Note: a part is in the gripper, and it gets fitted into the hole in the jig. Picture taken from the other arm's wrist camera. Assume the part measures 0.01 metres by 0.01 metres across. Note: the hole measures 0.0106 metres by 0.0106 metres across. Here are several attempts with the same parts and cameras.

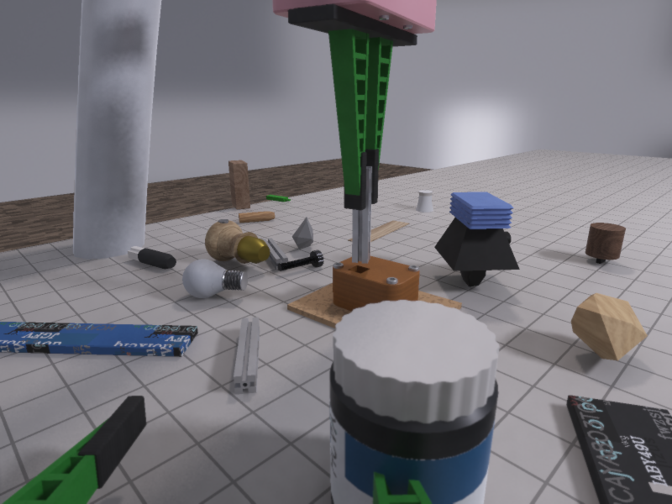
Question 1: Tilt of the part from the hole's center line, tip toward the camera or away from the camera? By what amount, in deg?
0 deg

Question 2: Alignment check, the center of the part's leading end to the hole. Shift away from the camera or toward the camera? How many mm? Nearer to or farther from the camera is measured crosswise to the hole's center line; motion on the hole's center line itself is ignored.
0 mm
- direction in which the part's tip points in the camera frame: [0.01, 0.95, 0.33]

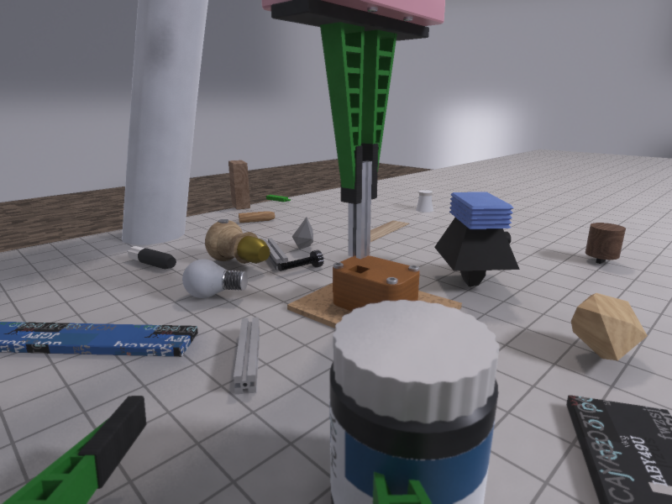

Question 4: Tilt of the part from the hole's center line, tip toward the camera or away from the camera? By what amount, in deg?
0 deg

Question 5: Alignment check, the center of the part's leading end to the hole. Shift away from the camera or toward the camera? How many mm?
0 mm
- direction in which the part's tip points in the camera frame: [0.01, 0.95, 0.33]

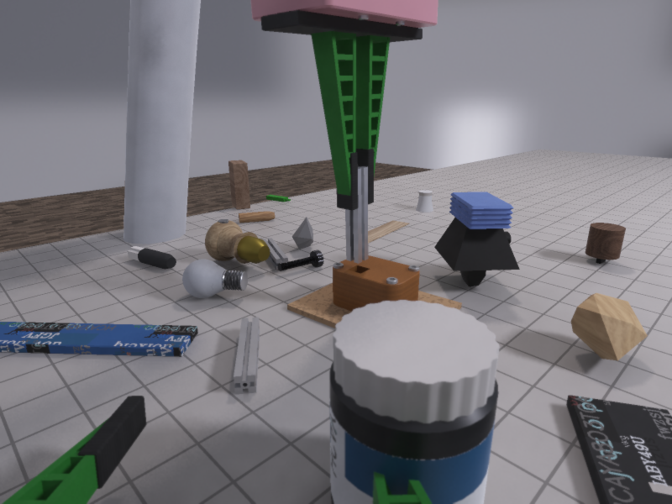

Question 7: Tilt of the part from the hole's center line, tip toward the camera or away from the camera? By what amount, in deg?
2 deg away

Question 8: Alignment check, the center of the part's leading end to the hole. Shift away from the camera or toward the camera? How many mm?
1 mm toward
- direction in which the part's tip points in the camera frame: [0.03, 0.93, 0.35]

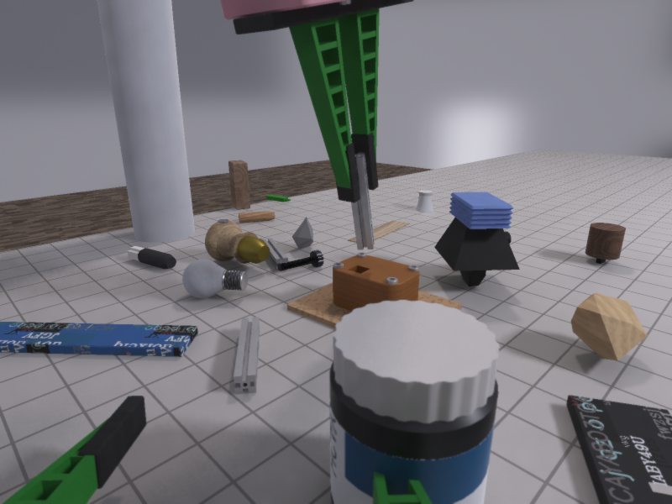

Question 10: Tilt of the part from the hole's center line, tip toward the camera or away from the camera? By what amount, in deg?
11 deg away

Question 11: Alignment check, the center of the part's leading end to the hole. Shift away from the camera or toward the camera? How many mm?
0 mm
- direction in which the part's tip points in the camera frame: [0.14, 0.86, 0.49]

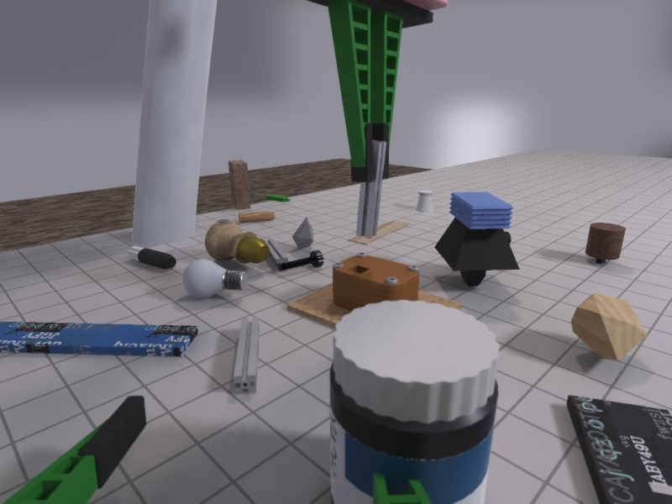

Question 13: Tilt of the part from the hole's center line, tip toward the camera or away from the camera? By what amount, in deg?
3 deg away

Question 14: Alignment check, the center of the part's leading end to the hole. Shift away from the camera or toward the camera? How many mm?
6 mm toward
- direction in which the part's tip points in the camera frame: [-0.07, 0.92, 0.38]

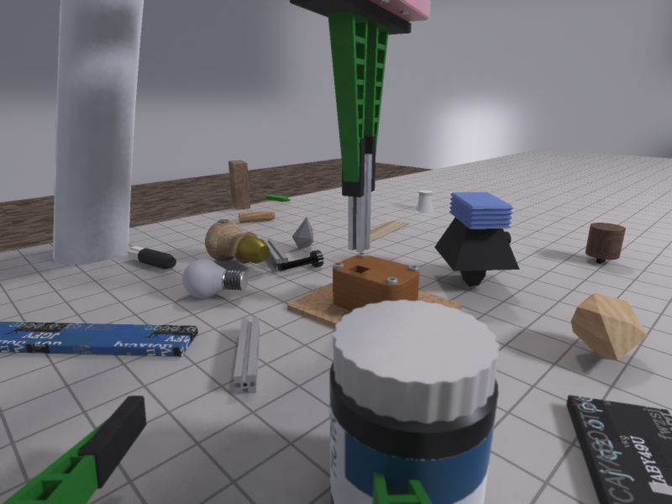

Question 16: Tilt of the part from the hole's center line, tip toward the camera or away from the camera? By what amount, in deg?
0 deg

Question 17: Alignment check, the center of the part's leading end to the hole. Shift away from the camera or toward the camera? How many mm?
0 mm
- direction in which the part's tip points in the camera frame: [0.00, 0.95, 0.32]

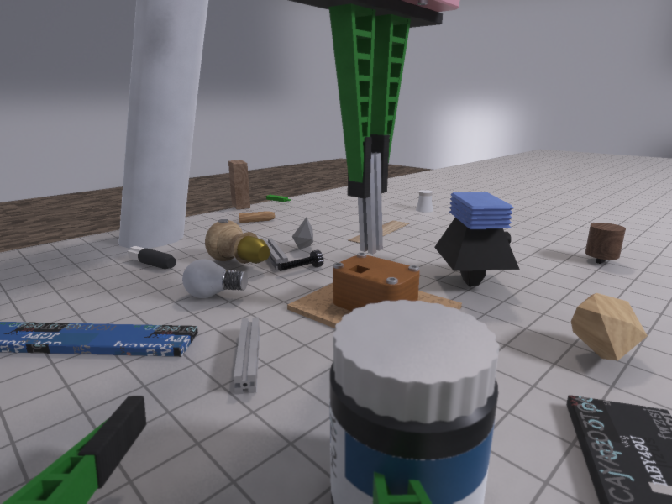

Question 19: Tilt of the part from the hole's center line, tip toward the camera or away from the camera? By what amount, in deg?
4 deg away

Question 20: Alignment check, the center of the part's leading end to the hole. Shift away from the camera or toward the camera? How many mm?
7 mm away
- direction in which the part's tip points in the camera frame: [0.06, 0.92, 0.40]

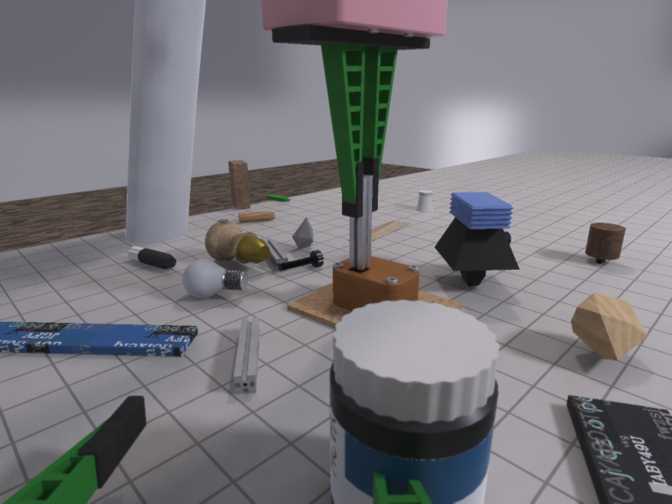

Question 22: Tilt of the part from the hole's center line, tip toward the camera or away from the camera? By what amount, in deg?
3 deg away

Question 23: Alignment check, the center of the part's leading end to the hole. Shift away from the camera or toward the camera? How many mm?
4 mm toward
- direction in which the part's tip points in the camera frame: [0.01, 0.93, 0.38]
